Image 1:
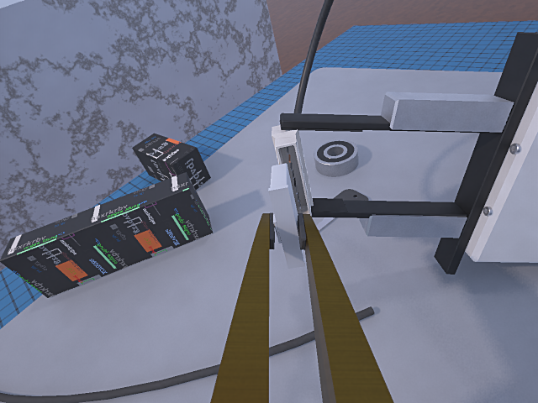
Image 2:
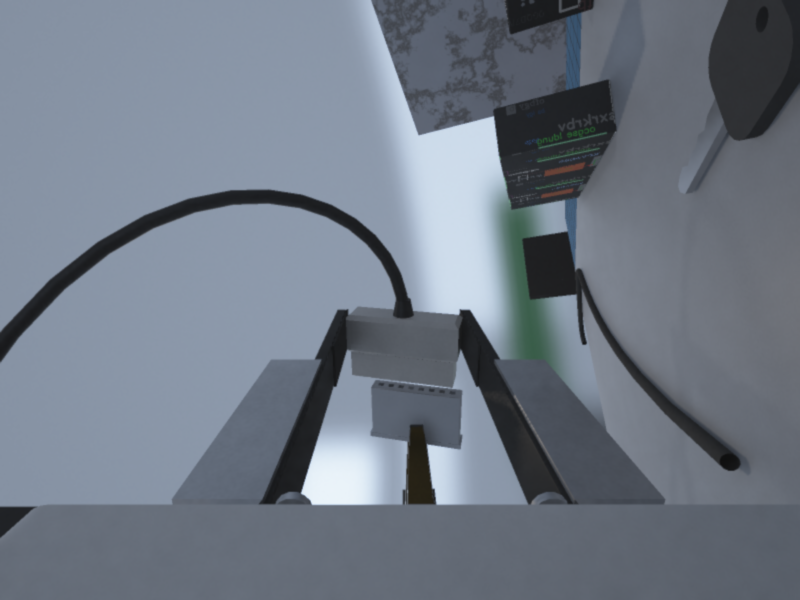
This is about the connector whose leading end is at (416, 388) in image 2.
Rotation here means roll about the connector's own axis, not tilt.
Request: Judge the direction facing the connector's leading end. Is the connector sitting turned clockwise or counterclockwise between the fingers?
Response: clockwise
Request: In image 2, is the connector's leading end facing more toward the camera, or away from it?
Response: toward
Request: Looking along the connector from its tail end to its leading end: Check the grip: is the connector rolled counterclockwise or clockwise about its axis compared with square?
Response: counterclockwise
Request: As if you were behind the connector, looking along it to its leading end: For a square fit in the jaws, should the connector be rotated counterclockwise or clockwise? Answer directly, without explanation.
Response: clockwise
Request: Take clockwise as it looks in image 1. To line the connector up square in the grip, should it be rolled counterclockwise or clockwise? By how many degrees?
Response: clockwise, 14 degrees
